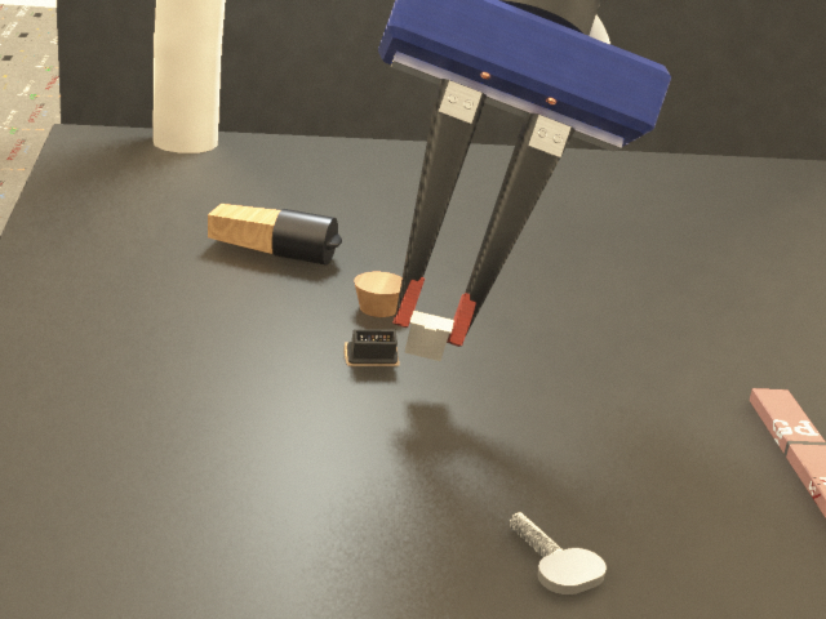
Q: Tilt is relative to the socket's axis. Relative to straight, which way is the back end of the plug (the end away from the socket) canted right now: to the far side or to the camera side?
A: Camera side

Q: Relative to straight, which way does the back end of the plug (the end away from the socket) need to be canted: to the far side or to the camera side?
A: Far side

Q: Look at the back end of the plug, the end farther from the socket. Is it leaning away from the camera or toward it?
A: Toward it

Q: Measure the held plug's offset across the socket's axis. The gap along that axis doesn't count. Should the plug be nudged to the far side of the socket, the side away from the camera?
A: Yes

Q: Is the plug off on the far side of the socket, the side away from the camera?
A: No

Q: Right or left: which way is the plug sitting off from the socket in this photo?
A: right

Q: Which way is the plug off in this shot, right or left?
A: It's off to the right.

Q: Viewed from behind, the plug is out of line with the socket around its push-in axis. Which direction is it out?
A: Clockwise

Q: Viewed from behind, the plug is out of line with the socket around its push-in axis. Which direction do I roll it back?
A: Counterclockwise

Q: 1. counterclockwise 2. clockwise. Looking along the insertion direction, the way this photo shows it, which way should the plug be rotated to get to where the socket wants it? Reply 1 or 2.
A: 1
